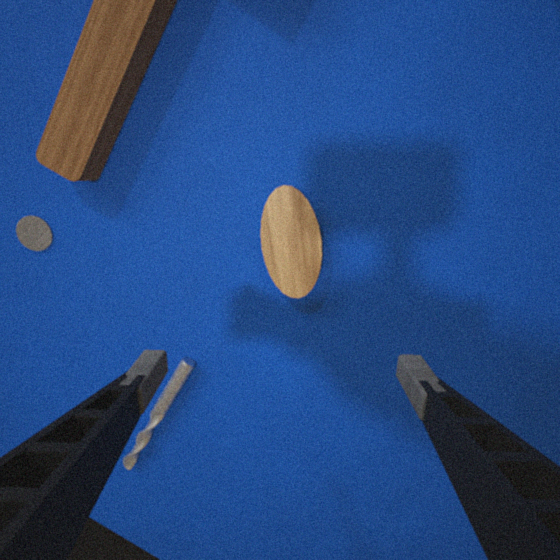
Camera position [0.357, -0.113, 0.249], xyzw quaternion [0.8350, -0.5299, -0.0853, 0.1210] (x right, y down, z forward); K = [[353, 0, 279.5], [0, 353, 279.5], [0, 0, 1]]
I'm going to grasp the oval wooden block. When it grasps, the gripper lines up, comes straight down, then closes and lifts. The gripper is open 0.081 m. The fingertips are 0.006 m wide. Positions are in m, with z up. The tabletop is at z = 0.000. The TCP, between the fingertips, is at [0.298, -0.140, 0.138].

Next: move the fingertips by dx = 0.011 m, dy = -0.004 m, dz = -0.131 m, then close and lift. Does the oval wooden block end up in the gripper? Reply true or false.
true

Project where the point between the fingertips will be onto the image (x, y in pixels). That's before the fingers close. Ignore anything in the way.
[295, 255]

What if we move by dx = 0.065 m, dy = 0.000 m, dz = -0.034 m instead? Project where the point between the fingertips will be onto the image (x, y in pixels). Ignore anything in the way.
[352, 186]

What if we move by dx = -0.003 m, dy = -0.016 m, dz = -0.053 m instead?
[308, 325]
